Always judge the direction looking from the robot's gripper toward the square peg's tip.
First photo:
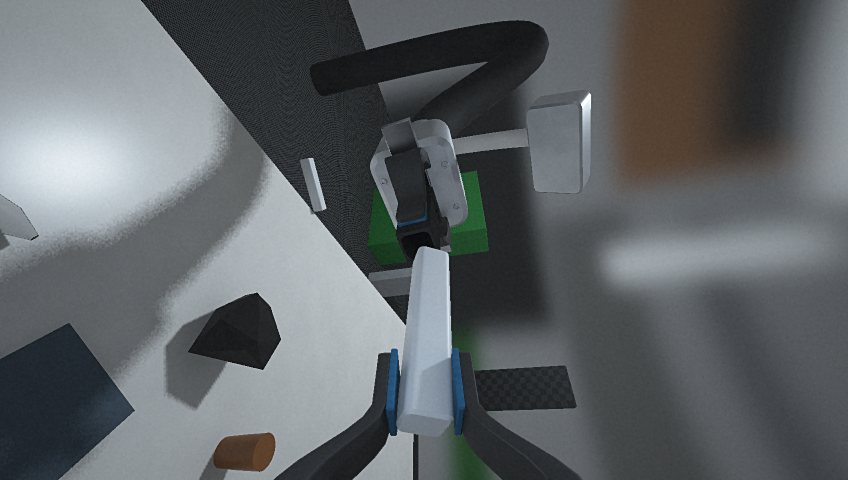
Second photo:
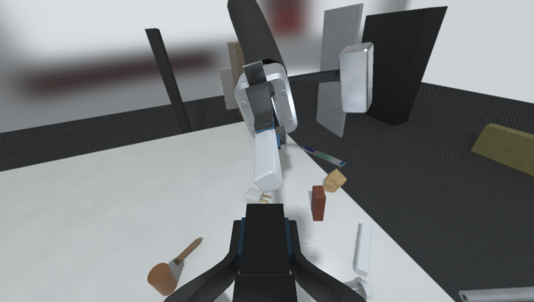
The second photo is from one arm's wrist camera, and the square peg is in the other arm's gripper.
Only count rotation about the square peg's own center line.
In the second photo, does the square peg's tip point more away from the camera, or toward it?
Toward
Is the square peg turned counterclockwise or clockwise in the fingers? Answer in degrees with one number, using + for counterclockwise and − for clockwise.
-17
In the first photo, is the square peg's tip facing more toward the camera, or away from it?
Away
